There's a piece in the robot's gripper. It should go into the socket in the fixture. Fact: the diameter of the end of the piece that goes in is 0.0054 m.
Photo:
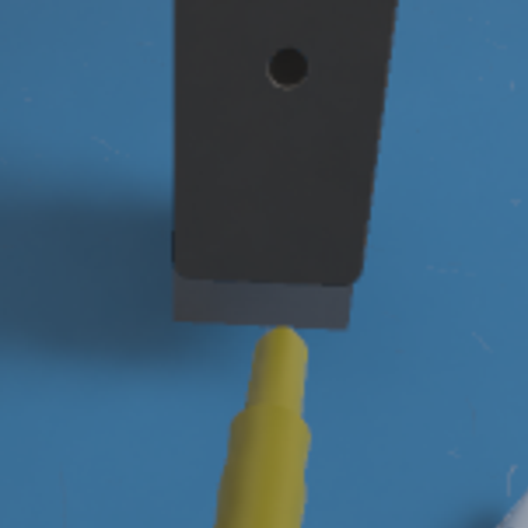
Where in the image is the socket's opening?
(288, 68)

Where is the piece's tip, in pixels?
(283, 337)

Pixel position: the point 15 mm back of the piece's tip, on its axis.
(270, 430)

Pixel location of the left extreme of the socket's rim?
(268, 69)

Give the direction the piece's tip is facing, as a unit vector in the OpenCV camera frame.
[0.18, -0.56, 0.81]

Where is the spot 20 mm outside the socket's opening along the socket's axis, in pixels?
(289, 119)

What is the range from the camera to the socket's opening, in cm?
15.7 cm

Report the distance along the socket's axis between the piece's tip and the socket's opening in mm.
61.1 mm

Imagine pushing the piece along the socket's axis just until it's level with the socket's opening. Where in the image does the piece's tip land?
(279, 113)

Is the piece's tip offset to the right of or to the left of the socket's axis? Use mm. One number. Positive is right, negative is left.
-1.4

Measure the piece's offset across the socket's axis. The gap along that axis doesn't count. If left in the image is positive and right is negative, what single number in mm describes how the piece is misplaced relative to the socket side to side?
+1.4 mm

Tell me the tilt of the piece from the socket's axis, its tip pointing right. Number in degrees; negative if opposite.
5.0

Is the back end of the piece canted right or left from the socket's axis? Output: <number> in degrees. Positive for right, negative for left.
-5.0

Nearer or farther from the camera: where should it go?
nearer
